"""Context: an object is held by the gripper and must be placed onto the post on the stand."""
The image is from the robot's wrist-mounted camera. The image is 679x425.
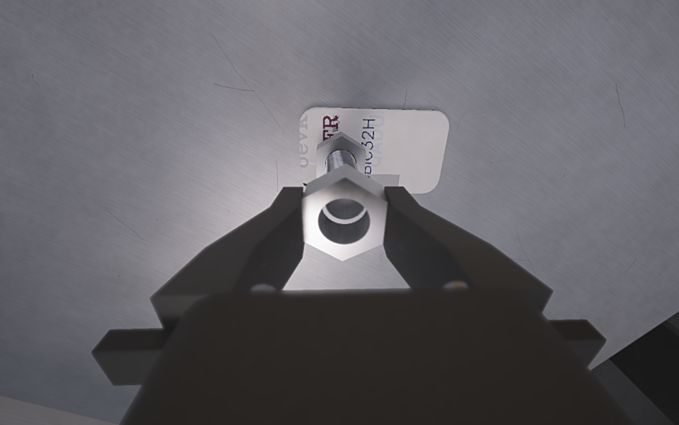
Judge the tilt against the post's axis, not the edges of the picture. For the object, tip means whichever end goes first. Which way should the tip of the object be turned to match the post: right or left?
Left
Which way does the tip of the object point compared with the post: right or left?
Right
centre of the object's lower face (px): (344, 203)
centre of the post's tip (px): (345, 201)
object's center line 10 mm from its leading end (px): (344, 214)
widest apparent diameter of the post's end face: 40 px
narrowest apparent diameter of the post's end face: 36 px
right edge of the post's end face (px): (365, 199)
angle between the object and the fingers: 4°
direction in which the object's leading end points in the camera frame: [0.03, -0.46, 0.89]
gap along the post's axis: 3.6 mm
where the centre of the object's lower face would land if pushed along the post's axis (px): (344, 200)
